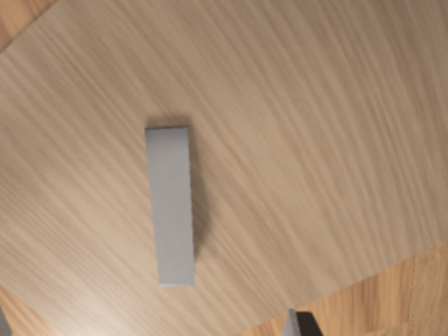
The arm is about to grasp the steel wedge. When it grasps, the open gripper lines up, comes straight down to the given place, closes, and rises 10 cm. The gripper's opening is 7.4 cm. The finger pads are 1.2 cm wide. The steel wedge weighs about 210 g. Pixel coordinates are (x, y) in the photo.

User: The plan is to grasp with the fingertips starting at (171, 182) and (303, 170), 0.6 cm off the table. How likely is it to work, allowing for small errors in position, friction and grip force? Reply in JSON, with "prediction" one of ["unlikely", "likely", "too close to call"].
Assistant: {"prediction": "unlikely"}
